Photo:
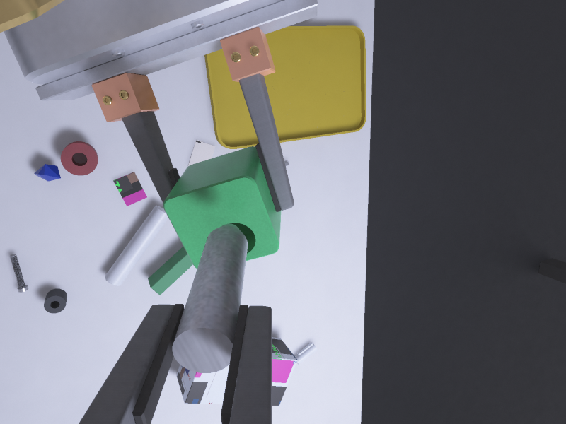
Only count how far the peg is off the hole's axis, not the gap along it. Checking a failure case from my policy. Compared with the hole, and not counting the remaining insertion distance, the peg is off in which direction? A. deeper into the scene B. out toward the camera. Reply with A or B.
B
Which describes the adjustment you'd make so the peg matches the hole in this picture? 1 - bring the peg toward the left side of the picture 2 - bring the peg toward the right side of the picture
2
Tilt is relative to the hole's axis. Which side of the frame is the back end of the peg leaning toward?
Right
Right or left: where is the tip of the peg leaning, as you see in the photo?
left
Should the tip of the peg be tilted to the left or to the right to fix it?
The tip should be tilted to the right.
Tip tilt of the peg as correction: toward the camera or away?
As correction, the tip should be tilted 2° toward the camera.
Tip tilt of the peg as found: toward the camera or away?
As found, the tip is tilted 2° away from the camera.
